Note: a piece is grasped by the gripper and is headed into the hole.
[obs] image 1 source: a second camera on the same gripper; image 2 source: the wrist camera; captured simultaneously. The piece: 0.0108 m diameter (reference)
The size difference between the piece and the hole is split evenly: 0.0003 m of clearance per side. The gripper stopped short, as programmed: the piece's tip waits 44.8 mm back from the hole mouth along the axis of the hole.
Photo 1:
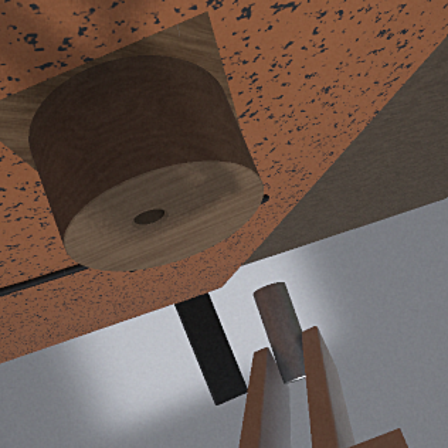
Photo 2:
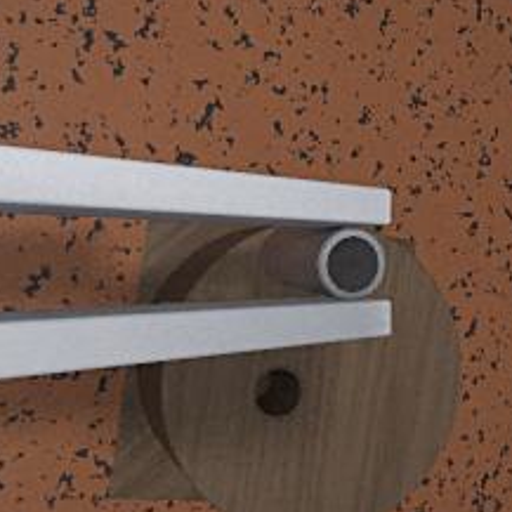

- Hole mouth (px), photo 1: [150, 219]
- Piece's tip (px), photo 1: [269, 288]
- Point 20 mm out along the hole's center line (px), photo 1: [169, 268]
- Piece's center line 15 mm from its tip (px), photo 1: [284, 333]
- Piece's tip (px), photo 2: [289, 255]
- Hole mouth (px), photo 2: [279, 393]
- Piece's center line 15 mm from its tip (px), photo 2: [317, 259]
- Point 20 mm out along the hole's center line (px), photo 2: [308, 407]
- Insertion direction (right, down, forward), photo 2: [-0.38, 0.01, 0.93]
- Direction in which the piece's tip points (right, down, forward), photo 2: [-0.38, -0.04, 0.92]
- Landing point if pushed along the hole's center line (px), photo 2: [228, 257]
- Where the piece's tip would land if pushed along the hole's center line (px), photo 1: [218, 164]
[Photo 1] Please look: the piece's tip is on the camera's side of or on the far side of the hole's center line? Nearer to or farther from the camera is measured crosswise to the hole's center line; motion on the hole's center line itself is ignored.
Camera's side
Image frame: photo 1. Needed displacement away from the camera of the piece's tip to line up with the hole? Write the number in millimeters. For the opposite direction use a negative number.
20
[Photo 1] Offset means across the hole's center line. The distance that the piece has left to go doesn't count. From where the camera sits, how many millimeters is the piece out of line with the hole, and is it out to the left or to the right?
28 mm, to the right
